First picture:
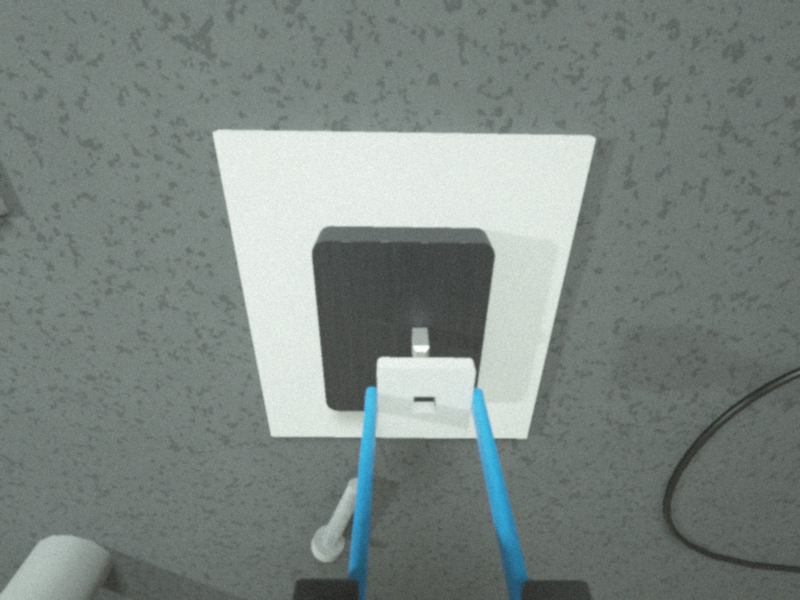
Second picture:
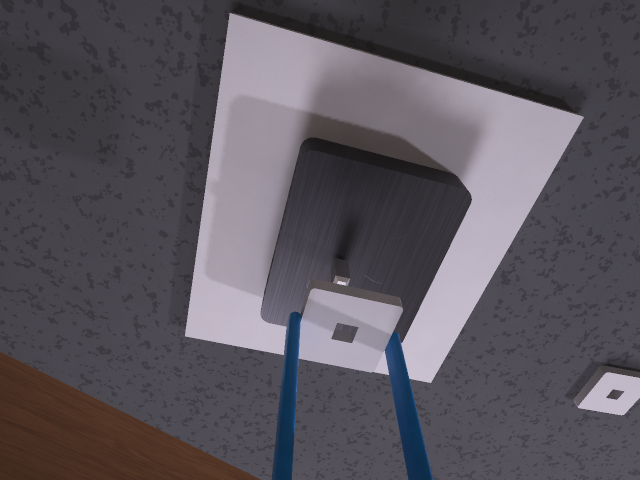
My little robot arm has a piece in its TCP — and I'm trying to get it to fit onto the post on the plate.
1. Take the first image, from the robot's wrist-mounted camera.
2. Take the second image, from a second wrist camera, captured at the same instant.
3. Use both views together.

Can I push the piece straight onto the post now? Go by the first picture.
Yes. It's lined up and straight, so slide it straight on.
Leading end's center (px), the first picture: (423, 393)
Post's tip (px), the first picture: (421, 354)
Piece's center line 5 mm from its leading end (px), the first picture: (424, 402)
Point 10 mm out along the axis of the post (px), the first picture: (422, 369)
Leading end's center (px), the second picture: (343, 322)
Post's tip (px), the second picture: (340, 285)
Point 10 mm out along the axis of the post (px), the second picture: (342, 299)
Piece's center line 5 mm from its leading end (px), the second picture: (344, 331)
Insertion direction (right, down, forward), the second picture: [0.00, -0.51, 0.86]
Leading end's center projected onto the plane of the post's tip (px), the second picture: (341, 284)
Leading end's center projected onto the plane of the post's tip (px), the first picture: (420, 354)
